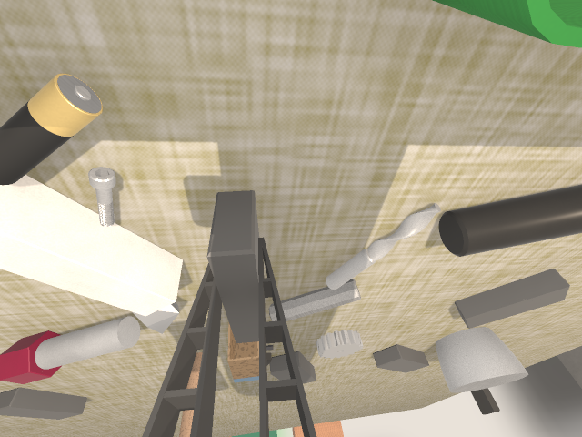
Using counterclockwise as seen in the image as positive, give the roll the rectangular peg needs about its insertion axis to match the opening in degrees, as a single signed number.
2
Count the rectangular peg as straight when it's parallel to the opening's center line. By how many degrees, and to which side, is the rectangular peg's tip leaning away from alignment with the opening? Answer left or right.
3 degrees, right
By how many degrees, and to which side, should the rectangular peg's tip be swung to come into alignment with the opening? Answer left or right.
3 degrees, left
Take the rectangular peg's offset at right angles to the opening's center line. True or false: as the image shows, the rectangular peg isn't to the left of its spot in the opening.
True
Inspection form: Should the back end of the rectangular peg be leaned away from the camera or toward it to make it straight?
The back end should be leaned 3° toward the camera.
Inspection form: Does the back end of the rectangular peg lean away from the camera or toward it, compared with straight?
The back end leans 3° away from the camera.
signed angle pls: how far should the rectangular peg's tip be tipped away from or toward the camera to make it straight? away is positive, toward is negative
+3°
